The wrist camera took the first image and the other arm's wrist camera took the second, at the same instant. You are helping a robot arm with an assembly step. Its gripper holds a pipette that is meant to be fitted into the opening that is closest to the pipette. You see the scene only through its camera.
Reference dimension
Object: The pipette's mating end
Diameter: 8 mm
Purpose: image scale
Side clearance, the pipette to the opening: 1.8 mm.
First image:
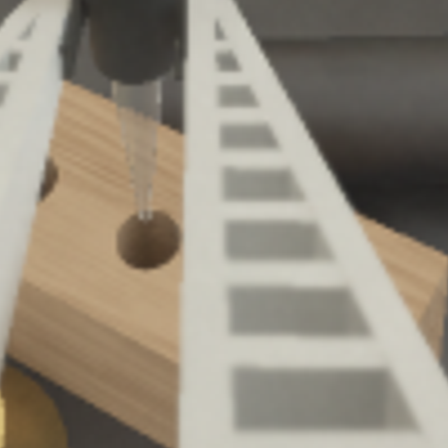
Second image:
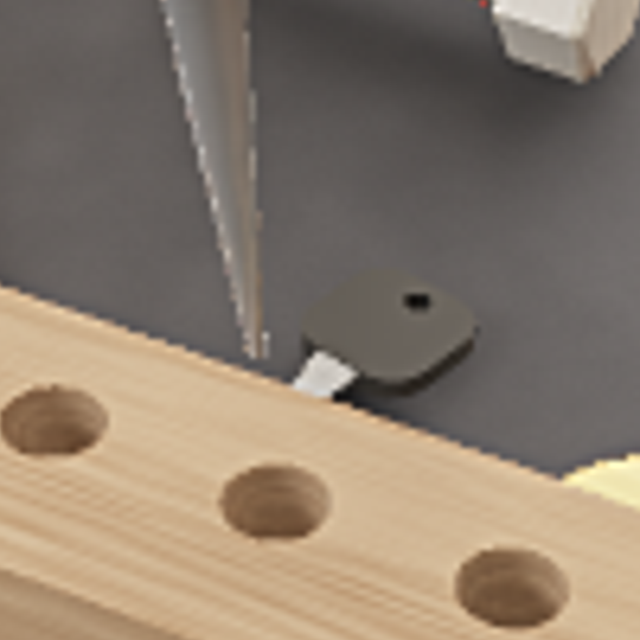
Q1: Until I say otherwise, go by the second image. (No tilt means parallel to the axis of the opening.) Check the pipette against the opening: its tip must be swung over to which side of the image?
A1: Left
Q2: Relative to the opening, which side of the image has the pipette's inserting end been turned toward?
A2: Right
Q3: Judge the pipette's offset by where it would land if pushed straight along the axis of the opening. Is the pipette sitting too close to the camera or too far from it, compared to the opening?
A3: Too far
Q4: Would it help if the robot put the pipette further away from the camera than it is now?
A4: No
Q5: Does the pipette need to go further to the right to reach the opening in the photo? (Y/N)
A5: Y
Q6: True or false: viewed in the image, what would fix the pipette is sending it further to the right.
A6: True
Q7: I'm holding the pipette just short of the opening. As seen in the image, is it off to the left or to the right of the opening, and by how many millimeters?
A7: To the left, 2 mm
